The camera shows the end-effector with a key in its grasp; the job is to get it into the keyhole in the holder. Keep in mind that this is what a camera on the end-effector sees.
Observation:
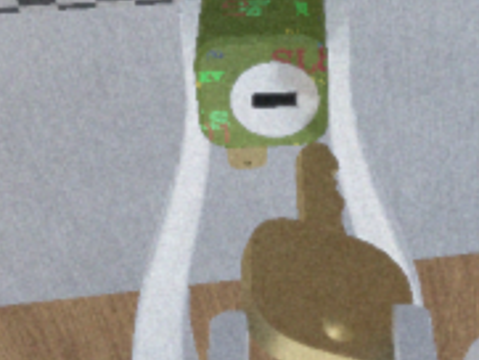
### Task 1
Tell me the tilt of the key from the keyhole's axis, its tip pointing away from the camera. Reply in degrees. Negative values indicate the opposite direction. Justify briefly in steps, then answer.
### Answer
If it were straight, the key would be seen about 35° from end-on
It's seen about 37° from end-on
Its tail end leans 37 - 35 = 2° away from the camera, so its tip points toward the camera
Final answer: -2
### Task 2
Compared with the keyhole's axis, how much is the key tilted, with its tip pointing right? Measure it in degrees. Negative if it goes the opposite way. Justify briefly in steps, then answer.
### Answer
Tip at (317, 148)
30 mm back along its center line: (329, 302)
If it were straight, that would be at (325, 295)
The difference has a component of 4.3 px right
At about 8.53 px/mm, that's 4.3 / 8.53 = 0.5 mm
Its tail end leans asin(0.5 / 30) = 1° that way, so its tip points left
Final answer: -1
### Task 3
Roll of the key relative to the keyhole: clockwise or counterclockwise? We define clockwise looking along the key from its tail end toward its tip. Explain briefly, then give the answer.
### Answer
Across its tip, its midline runs from (311, 146) to (323, 150)
Matched to the keyhole, that would run from (310, 148) to (324, 148)
So it's rolled about 25° clockwise
Final answer: clockwise
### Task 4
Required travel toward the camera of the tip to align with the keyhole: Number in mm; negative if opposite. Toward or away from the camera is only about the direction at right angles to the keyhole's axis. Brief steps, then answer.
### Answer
Tip at (317, 148), keyhole at (274, 100)
Gap along the axis ≈ 3.1 mm
Pushed straight in, it lands at (316, 136)
Its miss has a component of 37.2 px away from the camera
Scale that way ≈ 5.98 px/mm
Offset = 37.2 / 5.98 = 6.2 mm
Final answer: 6.2
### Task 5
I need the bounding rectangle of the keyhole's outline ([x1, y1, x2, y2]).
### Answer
[251, 91, 298, 108]
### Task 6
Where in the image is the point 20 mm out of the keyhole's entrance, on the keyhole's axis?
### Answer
(274, 187)
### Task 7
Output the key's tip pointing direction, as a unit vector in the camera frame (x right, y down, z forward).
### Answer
[-0.05, -0.53, 0.85]
